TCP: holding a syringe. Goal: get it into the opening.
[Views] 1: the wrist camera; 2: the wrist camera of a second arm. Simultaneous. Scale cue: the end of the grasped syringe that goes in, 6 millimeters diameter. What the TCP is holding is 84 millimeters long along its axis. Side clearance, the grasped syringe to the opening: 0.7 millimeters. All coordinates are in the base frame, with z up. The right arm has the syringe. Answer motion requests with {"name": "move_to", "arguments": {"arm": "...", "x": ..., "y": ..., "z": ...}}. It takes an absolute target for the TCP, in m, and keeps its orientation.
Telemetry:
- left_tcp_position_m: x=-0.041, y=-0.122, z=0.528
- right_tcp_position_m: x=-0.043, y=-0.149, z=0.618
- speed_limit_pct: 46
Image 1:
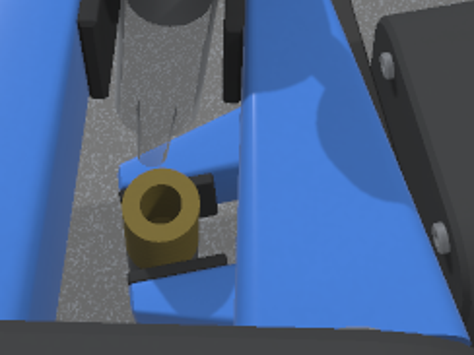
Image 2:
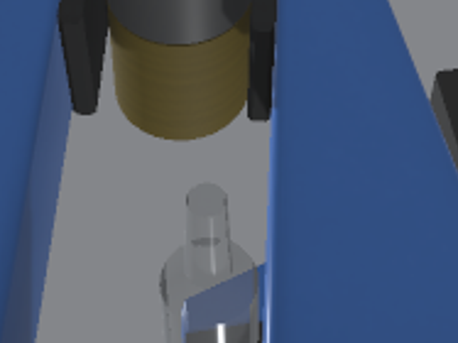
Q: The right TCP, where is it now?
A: x=-0.043, y=-0.149, z=0.618
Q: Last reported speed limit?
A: 46%
